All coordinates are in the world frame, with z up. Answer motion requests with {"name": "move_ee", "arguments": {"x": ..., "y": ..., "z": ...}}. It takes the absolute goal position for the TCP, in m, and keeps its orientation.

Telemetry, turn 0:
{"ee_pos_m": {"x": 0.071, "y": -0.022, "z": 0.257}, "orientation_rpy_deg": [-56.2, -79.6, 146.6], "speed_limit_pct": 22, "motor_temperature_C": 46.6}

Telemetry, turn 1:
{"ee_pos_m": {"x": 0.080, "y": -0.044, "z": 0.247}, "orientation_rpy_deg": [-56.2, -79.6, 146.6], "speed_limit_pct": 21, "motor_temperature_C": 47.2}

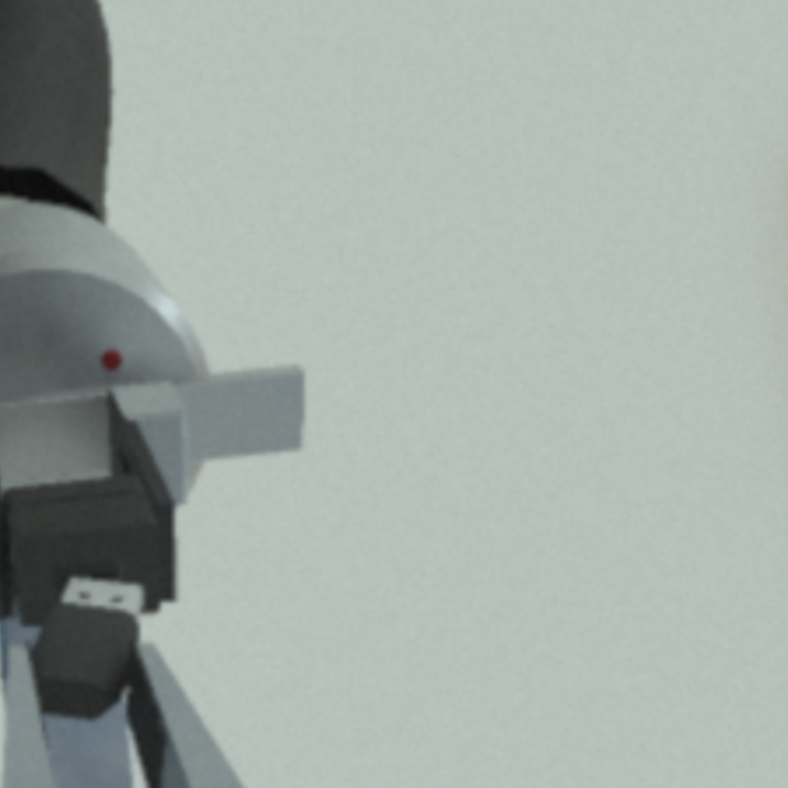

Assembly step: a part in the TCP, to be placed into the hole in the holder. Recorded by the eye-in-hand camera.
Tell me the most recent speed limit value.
21%
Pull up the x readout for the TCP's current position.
0.080 m
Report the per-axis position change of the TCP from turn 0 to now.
{"x": 0.009, "y": -0.022, "z": -0.010}
